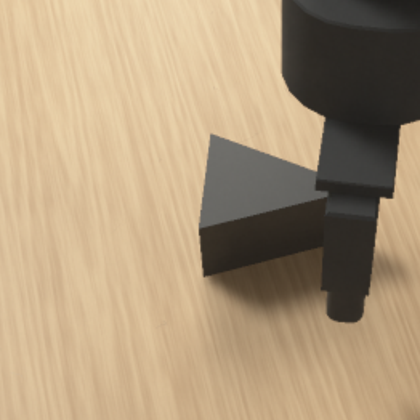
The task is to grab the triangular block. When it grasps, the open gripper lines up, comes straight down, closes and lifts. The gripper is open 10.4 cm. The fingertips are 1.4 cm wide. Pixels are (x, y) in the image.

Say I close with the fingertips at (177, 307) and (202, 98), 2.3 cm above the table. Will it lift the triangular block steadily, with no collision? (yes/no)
no
